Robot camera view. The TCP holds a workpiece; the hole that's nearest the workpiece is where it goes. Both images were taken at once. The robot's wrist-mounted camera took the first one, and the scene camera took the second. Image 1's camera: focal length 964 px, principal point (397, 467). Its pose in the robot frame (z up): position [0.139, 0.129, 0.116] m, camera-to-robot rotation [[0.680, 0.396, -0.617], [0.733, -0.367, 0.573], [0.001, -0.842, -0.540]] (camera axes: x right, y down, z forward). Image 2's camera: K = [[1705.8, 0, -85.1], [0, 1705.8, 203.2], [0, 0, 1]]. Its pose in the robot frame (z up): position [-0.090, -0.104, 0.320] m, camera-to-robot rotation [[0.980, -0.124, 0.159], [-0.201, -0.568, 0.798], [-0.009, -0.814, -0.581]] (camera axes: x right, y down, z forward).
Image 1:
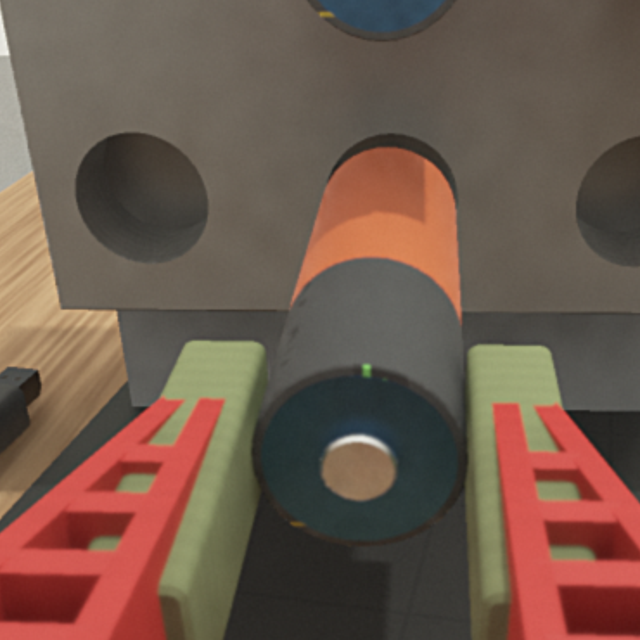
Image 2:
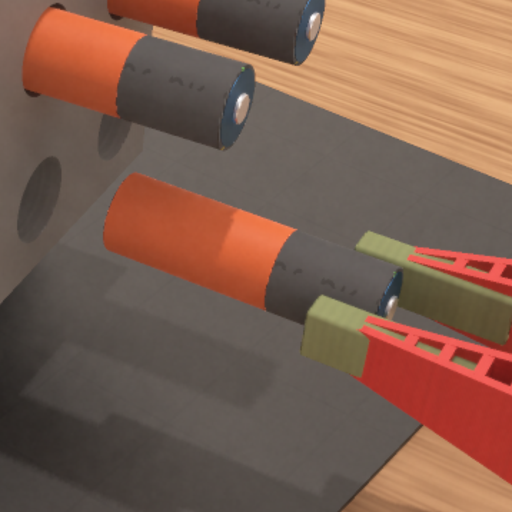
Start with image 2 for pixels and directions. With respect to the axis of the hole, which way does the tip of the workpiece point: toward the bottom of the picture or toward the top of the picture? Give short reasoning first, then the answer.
Tip at (121, 211)
50 mm back along its center line: (307, 279)
If it were straight, that would be at (309, 274)
The difference has a component of 5.6 px toward the bottom of the picture
At about 4.17 px/mm, that's 5.6 / 4.17 = 1.3 mm
Its back end leans asin(1.3 / 50) = 1° that way, so its tip points toward the top of the picture
=> up
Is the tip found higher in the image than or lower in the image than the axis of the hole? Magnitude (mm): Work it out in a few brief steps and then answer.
Tip at (121, 211), hole at (39, 200)
Gap along the axis ≈ 23.4 mm
Pushed straight in, it lands at (40, 183)
Its miss has a component of 15.8 px toward the top of the picture
Scale that way ≈ 3.85 px/mm
Offset = 15.8 / 3.85 = 4.1 mm
=> 4.1 mm higher
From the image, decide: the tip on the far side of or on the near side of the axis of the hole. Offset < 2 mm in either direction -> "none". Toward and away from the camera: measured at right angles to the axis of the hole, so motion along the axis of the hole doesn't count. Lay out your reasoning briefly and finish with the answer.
Image 2: tip at (121, 211), hole at (39, 200)
Image 1: tip at (388, 214), hole at (391, 201)
Let g be the gap along the axis, d the offset away from image 2's camera, and s the offset downward in image 2
s ≈ -4.1 mm
In image 2 it looks 20.5 mm out along the axis: 0.93 g + 0.38 d = 20.5
In image 1 it looks -0.4 mm across the axis (right is positive): 0.83 d - 0.56 s = -0.4
Solving: g = 23.4 mm, d = -3.2 mm
=> near side
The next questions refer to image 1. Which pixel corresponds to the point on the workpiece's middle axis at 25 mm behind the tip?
(381, 278)
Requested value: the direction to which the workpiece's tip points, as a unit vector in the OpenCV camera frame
[0.03, -0.56, 0.83]
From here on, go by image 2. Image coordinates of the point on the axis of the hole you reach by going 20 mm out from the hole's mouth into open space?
(108, 223)
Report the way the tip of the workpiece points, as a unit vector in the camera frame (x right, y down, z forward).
[-0.84, -0.33, 0.44]
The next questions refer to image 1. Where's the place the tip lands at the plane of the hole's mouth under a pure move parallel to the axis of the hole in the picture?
(391, 172)
